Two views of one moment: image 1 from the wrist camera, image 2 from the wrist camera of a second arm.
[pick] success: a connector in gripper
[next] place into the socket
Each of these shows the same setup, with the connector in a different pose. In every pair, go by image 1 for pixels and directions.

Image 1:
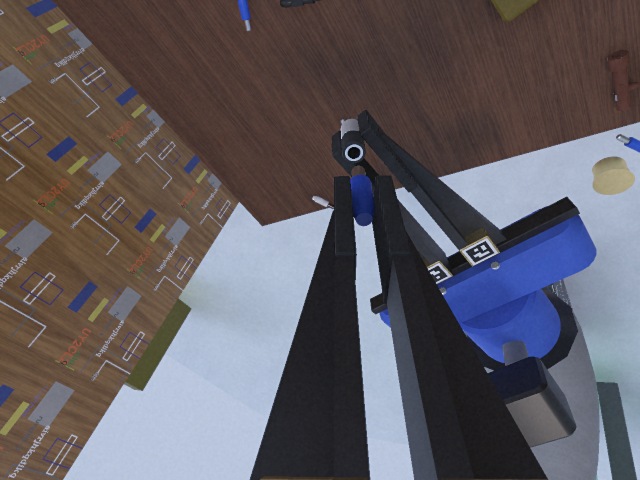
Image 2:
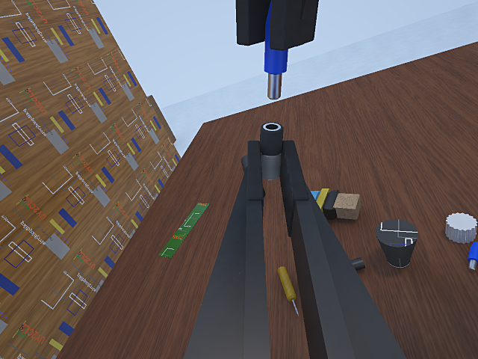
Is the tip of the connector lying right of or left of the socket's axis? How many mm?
0.8 mm right

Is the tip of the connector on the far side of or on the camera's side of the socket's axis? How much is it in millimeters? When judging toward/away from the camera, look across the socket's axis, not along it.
1.3 mm to the far side
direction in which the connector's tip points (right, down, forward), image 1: [0.02, -0.64, 0.77]
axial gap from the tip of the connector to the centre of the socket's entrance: 13.7 mm

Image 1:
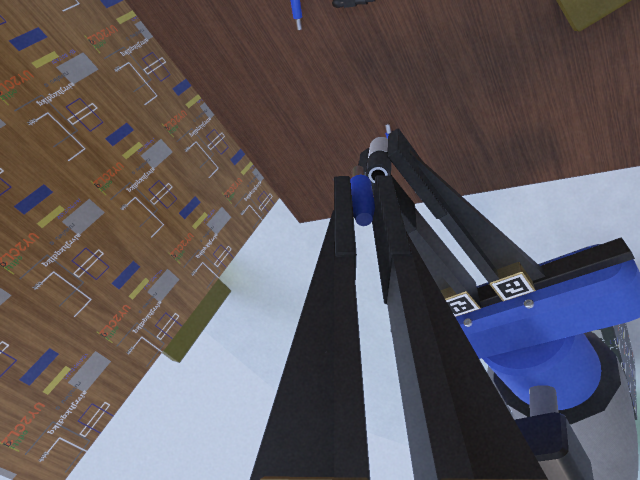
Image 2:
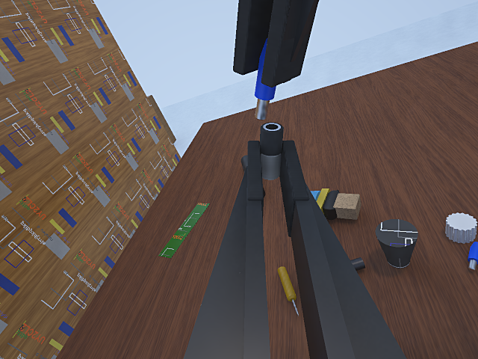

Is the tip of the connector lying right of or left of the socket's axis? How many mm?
8.4 mm left

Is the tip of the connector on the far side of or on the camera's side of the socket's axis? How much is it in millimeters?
1.8 mm to the camera's side
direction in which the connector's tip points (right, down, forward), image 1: [0.02, -0.64, 0.77]
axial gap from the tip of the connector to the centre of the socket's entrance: 1.1 mm

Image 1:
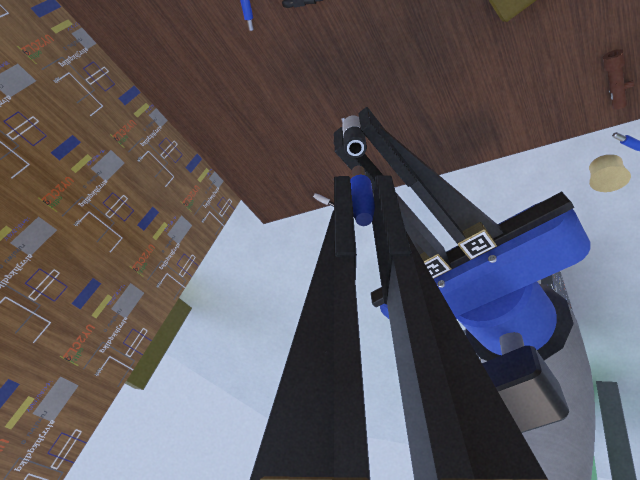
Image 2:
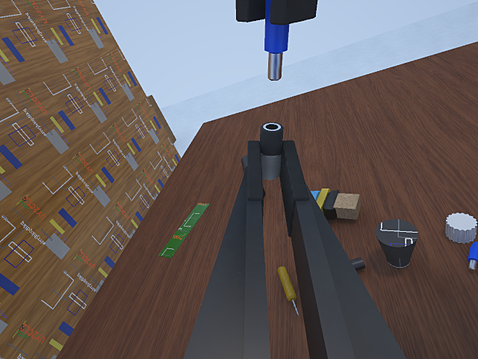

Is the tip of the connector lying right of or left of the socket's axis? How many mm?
0.0 mm

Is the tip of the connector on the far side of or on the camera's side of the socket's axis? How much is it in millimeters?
0.0 mm
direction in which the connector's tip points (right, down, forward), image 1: [0.02, -0.64, 0.77]
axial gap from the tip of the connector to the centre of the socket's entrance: 20.8 mm
